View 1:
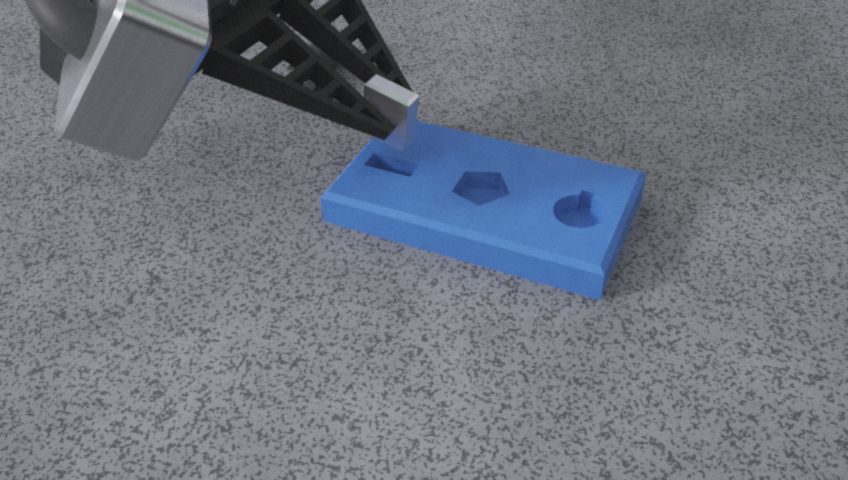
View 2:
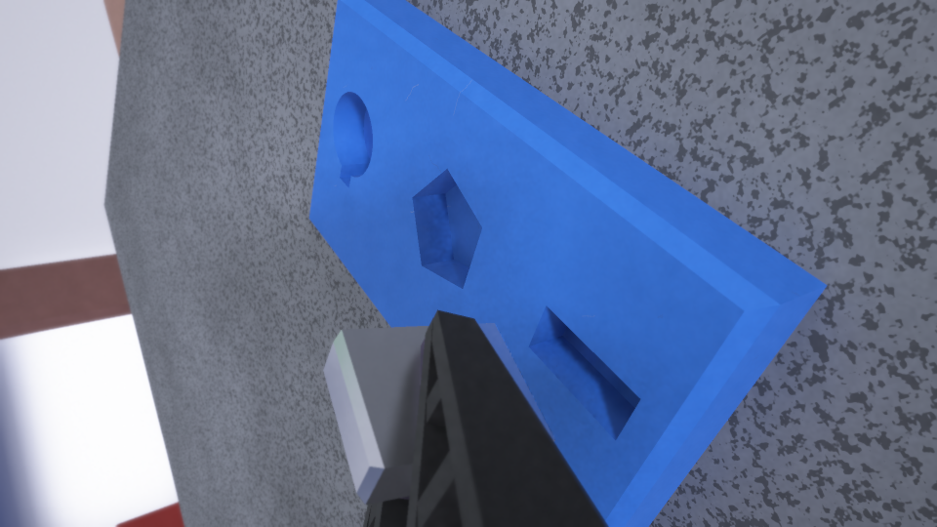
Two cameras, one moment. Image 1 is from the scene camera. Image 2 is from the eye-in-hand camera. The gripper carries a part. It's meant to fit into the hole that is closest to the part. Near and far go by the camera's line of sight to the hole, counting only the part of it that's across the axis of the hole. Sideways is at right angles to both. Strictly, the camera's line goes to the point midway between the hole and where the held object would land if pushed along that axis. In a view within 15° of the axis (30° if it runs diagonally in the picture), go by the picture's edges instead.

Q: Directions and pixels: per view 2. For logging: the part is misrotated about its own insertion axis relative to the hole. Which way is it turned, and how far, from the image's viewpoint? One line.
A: clockwise 7 degrees
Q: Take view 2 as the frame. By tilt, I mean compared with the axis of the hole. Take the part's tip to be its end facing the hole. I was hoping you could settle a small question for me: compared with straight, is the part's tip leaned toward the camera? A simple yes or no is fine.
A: Yes
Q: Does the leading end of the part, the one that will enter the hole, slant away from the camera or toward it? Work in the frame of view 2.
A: toward
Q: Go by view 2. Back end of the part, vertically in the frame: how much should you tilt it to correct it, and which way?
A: 12°, down
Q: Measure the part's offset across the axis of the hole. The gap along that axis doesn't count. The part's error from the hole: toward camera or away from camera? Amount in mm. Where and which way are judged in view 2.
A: Toward camera, 0.9 mm.
